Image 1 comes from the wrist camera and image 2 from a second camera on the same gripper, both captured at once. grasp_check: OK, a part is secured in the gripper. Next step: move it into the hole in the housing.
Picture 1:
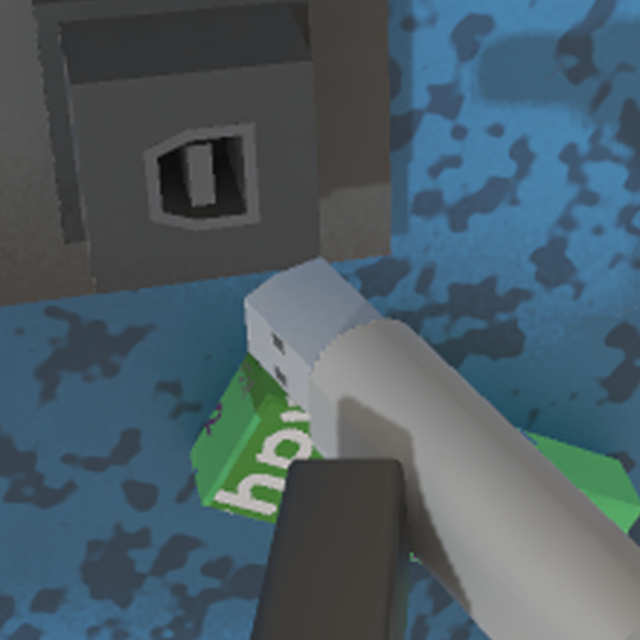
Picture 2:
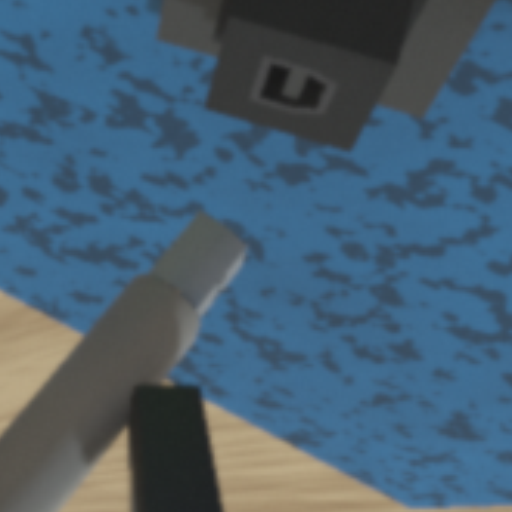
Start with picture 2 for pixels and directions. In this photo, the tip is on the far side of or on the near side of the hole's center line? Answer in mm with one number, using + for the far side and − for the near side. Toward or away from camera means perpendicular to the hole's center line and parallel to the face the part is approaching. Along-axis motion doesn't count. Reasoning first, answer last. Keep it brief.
Picture 2: tip at [220, 240], hole at [293, 88]
Picture 1: tip at [283, 308], hole at [202, 179]
Let g be the gap along the axis, d the offset away from picture 2's camera, and s the offset to the right in picture 2
s ≈ -3.4 mm
In picture 2 it looks 20.5 mm out along the axis: 0.83 g + 0.56 d + 0.01 s = 20.5
In picture 1 it looks 12.1 mm out along the axis: 0.51 g - 0.85 d - 0.11 s = 12.1
Solving: g = 24.2 mm, d = 0.7 mm
Final answer: 0.7
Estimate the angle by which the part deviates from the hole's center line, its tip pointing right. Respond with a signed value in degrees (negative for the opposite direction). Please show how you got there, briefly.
Tip at [220, 240]
30 mm back along its center line: [77, 416]
If it were straight, that would be at [154, 460]
The difference has a component of 85.6 px left
At about 8.61 px/mm, that's 85.6 / 8.61 = 9.9 mm
Its back end leans asin(9.9 / 30) = 19° that way, so its tip points right
Final answer: 19
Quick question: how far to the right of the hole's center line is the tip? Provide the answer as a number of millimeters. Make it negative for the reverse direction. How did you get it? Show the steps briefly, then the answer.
Tip at [220, 240], hole at [293, 88]
Gap along the axis ≈ 24.3 mm
Pushed straight in, it lands at [268, 85]
Its miss has a component of 25.3 px left
Scale that way ≈ 7.55 px/mm
Offset = 25.3 / 7.55 = 3.4 mm
Final answer: -3.4
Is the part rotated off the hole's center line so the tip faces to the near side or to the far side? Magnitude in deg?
4° to the far side
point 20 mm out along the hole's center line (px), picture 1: [236, 295]
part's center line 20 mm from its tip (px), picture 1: [414, 441]
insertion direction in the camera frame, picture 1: [-0.31, -0.54, 0.79]
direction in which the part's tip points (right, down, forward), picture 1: [-0.60, -0.51, 0.61]
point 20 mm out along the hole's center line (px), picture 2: [256, 216]
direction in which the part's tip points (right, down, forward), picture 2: [0.60, -0.70, 0.38]
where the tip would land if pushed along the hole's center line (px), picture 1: [237, 166]
